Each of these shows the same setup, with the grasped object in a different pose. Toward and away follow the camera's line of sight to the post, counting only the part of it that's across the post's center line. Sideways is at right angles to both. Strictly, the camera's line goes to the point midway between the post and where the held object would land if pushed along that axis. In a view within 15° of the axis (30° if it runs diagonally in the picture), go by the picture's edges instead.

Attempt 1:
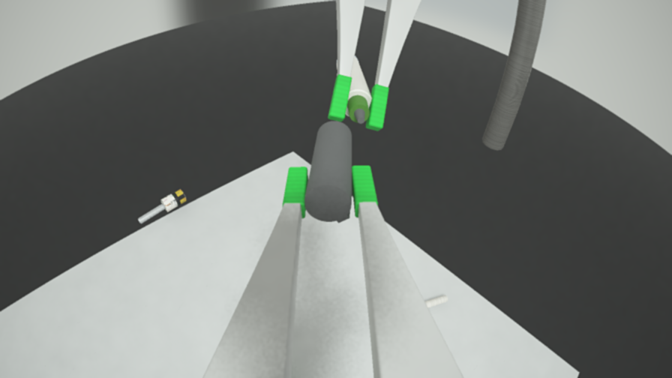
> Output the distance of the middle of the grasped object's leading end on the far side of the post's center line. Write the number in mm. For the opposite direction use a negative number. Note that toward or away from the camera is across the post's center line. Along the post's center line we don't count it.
5.2

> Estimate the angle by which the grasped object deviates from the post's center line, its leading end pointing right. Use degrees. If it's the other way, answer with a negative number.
4
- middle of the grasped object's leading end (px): (334, 136)

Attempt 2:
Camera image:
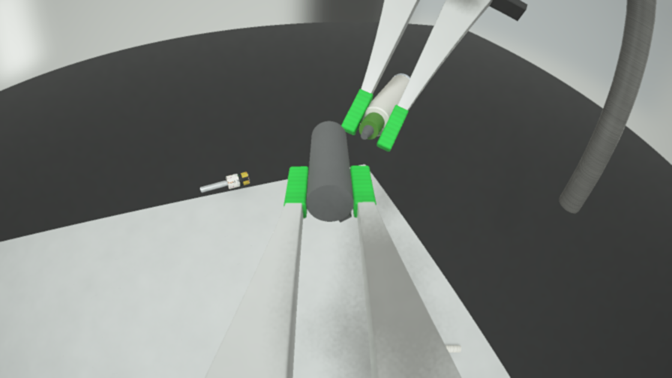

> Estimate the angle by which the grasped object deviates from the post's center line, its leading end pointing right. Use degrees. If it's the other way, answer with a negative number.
-22
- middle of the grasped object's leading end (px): (329, 136)

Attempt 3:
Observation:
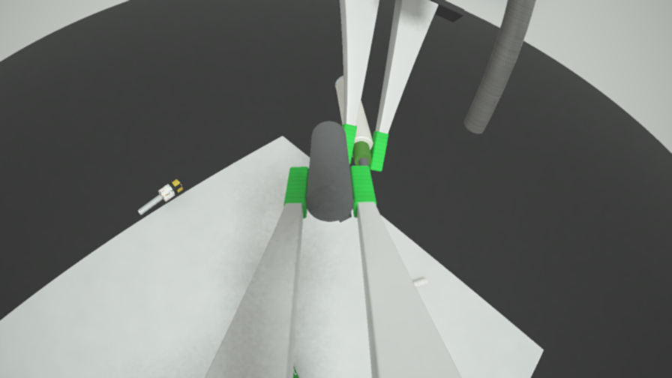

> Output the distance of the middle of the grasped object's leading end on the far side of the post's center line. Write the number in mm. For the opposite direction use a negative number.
-31.4

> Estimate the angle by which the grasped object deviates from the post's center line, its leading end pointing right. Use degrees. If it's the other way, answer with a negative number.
2
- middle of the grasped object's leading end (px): (329, 136)

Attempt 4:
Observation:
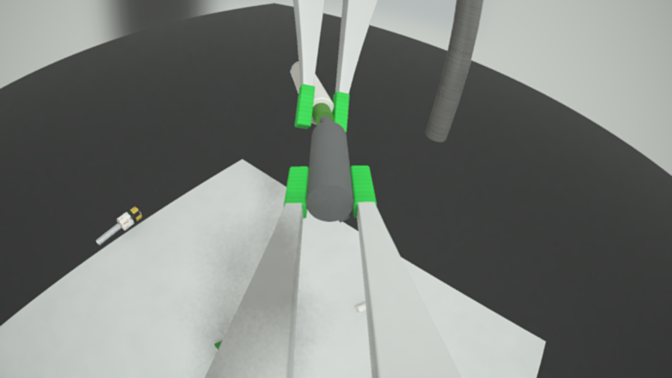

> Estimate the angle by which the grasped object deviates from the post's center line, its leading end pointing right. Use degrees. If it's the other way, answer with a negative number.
10
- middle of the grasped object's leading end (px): (329, 136)

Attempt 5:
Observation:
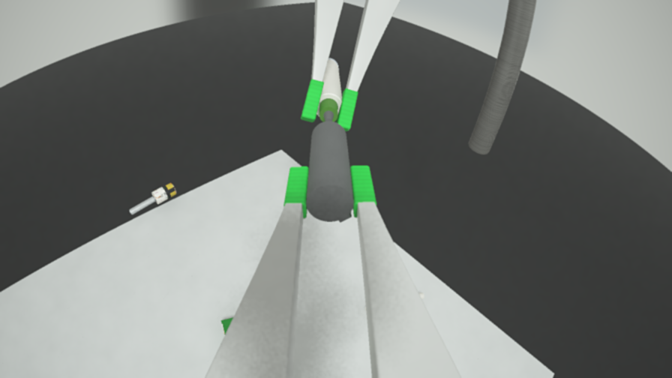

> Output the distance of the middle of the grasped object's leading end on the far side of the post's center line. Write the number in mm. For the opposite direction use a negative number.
0.0

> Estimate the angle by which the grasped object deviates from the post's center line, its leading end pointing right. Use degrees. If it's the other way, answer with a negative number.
0
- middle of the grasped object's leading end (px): (329, 136)

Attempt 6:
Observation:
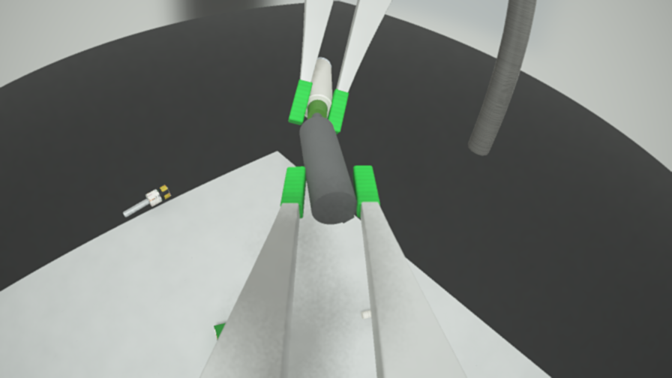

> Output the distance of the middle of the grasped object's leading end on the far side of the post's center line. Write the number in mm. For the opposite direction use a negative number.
-0.5

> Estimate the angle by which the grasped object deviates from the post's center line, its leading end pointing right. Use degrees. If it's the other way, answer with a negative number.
-9
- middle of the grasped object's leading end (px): (316, 131)

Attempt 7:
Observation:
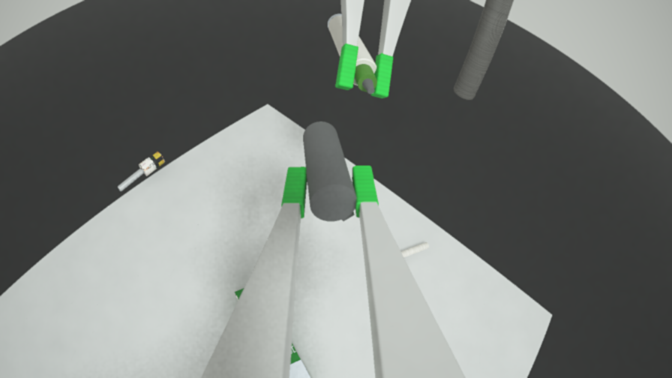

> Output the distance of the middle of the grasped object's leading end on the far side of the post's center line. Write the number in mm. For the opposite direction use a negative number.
8.4

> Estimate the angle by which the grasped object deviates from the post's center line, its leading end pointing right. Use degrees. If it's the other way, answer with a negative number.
-3
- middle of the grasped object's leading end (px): (320, 137)

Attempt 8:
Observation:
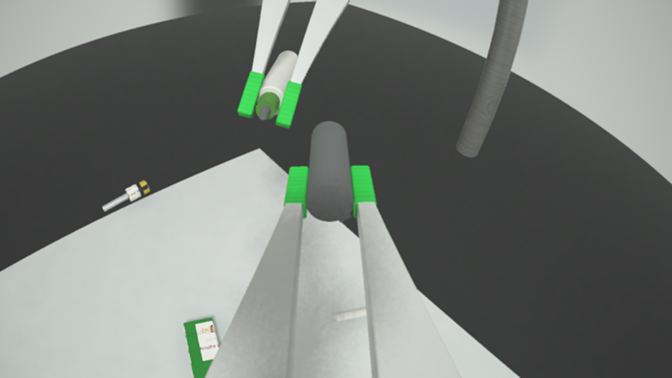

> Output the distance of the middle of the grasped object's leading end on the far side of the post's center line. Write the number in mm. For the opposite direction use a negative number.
3.0

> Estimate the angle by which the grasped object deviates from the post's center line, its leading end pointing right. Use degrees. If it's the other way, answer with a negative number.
0
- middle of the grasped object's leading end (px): (329, 136)
